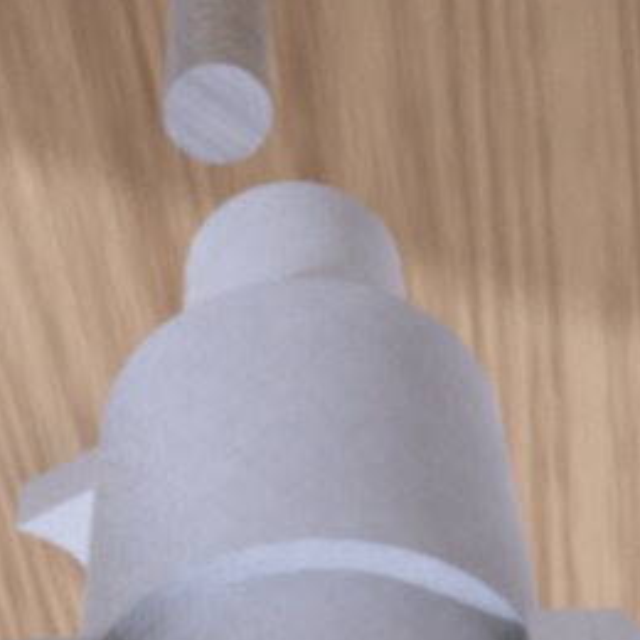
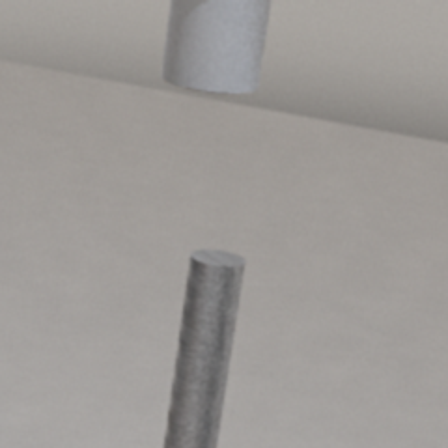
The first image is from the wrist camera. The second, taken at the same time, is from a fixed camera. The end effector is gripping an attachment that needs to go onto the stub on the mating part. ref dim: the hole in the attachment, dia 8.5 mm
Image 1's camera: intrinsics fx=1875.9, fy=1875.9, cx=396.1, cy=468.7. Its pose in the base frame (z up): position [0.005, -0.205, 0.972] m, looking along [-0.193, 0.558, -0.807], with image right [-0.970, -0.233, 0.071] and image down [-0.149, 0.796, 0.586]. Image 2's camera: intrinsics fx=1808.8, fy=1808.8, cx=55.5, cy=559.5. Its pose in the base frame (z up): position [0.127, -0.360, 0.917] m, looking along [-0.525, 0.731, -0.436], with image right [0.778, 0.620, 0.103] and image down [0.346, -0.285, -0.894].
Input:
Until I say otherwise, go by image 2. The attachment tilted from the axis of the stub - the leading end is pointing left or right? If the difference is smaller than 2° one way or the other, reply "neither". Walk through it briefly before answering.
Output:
Leading end at (209, 83)
10 mm back along its center line: (219, 8)
If it were straight, that would be at (219, 8)
The difference has a component of 0.0 px right
At about 7.44 px/mm, that's 0.0 / 7.44 = 0.0 mm
Its back end leans asin(0.0 / 10) = 0° that way
Answer: neither
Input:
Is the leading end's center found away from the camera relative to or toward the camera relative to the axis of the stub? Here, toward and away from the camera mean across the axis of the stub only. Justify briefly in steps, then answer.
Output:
Image 2: leading end at (209, 83), stub at (217, 257)
Image 1: leading end at (293, 275), stub at (217, 114)
Let g be the gap along the axis, d the offset away from image 2's camera, and s the offset to the right in image 2
s ≈ -4.6 mm
In image 2 it looks 23.1 mm out along the axis: 0.96 g + 0.27 d = 23.1
In image 1 it looks 9.8 mm out along the axis: 0.43 g + 0.84 d + 0.35 s = 9.8
Solving: g = 23.6 mm, d = 1.5 mm
Answer: Away
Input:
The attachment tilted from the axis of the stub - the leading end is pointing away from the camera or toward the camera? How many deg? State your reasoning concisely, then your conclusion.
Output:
Leading end at (209, 83)
10 mm back along its center line: (219, 8)
If it were straight, that would be at (219, 8)
The difference has a component of 0.0 px away from the camera
At about 1.15 px/mm, that's 0.0 / 1.15 = 0.0 mm
Its back end leans asin(0.0 / 10) = 0° that way
Answer: 0°
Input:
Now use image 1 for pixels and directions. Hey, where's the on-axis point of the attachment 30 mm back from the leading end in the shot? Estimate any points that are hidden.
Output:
(309, 577)
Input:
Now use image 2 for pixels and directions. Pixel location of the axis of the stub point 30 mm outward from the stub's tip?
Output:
(249, 42)
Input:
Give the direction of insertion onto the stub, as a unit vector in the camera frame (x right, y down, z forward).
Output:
[-0.10, 0.89, 0.44]
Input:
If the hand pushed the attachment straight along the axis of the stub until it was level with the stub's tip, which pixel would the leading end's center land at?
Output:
(186, 250)
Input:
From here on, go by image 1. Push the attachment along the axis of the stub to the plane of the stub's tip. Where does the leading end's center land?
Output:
(285, 113)
